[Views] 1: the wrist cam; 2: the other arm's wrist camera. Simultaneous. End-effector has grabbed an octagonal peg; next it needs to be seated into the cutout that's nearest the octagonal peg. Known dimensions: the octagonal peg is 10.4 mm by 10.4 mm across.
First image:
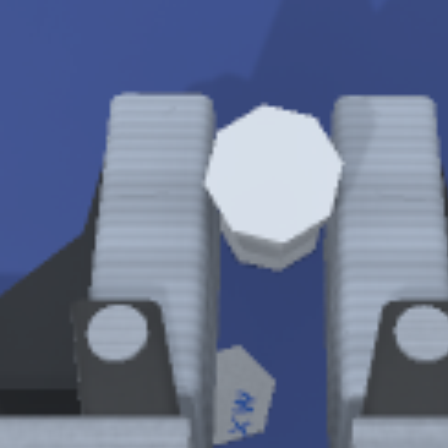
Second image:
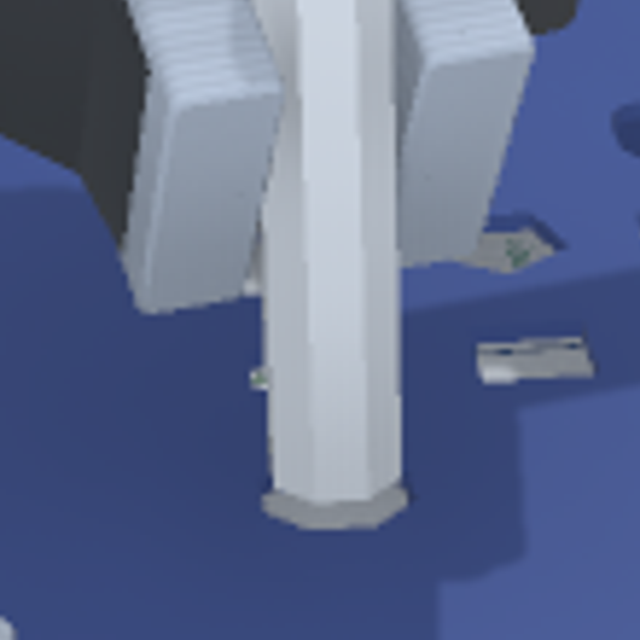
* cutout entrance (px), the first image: [271, 216]
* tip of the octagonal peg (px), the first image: [272, 211]
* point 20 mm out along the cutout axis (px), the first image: [271, 204]
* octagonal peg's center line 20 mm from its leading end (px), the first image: [272, 199]
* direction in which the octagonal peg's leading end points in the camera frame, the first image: [-0.04, 0.16, 0.99]
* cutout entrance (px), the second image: [335, 489]
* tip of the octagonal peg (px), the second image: [335, 469]
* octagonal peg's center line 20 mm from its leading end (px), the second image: [328, 248]
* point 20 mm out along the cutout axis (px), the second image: [328, 270]
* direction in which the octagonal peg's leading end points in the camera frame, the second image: [0.02, 0.83, 0.55]
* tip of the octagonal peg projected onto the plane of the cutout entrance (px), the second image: [335, 492]
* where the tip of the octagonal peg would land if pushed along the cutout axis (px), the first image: [272, 213]
